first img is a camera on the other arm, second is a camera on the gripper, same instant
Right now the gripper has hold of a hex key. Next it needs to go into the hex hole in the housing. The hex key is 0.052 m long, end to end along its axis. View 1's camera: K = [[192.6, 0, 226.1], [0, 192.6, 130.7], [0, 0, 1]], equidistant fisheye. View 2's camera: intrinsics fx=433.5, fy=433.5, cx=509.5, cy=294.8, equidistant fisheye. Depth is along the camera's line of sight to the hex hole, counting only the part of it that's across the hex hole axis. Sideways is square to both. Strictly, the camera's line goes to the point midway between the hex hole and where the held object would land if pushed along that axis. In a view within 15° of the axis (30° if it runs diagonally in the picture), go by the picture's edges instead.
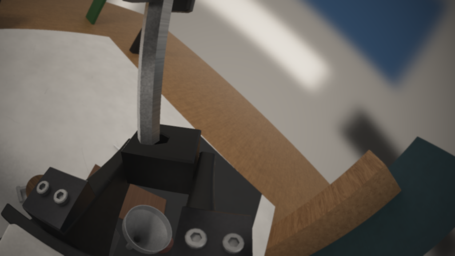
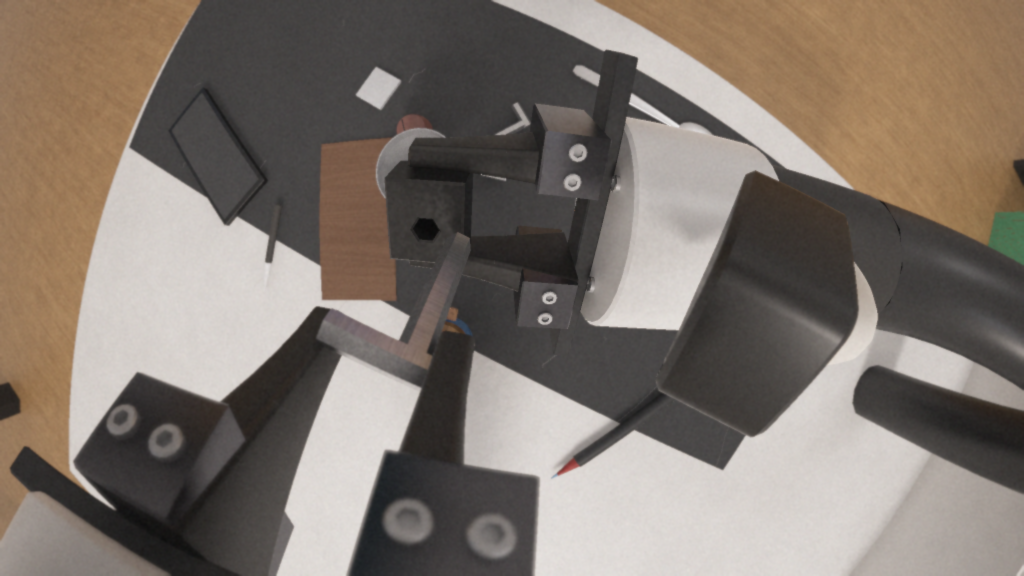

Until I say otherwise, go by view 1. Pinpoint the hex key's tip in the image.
(148, 140)

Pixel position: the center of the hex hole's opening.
(158, 138)

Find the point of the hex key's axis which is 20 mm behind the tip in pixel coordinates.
(150, 77)

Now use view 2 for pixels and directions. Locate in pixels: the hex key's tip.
(459, 243)

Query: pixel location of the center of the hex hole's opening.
(425, 230)

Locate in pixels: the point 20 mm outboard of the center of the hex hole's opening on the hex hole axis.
(406, 268)

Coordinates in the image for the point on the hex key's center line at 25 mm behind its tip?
(437, 294)

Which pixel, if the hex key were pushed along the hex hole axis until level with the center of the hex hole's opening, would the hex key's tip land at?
(462, 233)

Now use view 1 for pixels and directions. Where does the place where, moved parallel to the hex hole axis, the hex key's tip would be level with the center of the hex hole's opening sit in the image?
(149, 154)

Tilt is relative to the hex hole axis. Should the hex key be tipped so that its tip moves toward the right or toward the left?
Its tip should move toward the right.

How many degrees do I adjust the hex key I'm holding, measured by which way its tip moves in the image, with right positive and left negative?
2°

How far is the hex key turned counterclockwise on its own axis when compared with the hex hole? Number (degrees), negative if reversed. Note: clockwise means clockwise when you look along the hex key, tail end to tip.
-23

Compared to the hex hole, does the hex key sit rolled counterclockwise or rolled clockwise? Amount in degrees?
23° clockwise

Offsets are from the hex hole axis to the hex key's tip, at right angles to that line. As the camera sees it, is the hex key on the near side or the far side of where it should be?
the near side
